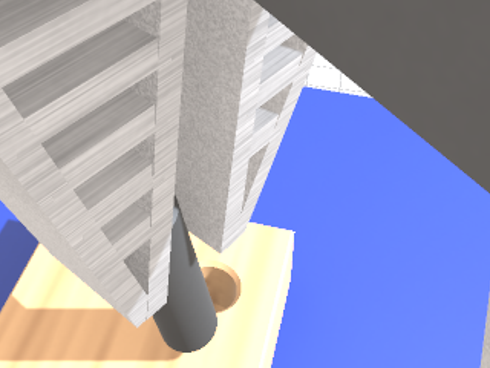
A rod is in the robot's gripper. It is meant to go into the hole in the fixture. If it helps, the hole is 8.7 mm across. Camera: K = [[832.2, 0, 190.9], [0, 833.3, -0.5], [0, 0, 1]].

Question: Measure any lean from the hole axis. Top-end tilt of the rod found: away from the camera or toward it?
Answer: The top end is tilted 12° toward the camera.

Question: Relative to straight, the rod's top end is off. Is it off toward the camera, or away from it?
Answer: toward

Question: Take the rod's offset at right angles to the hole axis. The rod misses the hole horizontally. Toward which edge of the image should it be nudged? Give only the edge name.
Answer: right

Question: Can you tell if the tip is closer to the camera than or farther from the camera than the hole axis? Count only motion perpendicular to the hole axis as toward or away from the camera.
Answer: closer

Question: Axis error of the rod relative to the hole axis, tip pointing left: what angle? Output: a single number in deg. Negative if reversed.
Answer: -9

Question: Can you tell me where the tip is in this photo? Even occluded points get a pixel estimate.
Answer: (189, 325)

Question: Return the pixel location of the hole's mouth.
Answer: (208, 286)

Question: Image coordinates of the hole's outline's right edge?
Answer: (236, 286)

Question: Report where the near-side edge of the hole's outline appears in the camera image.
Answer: (209, 310)

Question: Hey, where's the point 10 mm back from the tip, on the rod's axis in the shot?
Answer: (176, 293)

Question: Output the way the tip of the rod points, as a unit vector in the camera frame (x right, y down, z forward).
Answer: [0.17, 0.70, 0.69]

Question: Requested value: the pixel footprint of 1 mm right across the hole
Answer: 6.5

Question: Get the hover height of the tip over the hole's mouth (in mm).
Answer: 3

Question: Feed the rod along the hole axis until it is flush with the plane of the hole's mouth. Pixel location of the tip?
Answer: (189, 337)

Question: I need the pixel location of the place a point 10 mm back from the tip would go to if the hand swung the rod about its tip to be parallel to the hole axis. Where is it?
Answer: (188, 279)
